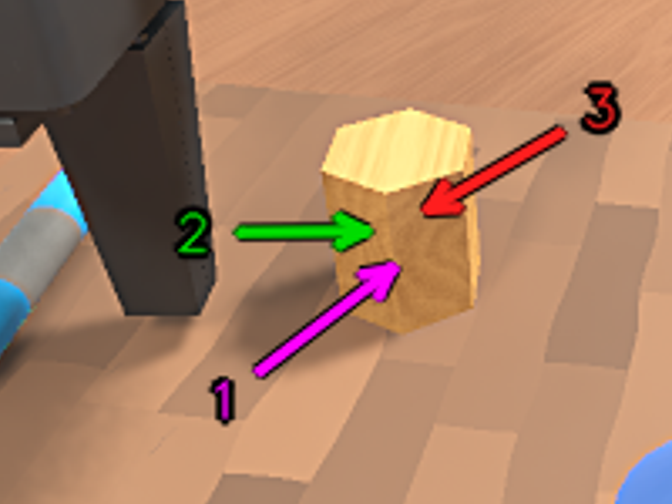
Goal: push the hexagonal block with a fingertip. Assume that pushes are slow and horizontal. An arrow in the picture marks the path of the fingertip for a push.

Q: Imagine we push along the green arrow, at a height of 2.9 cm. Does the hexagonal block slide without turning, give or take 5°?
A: No
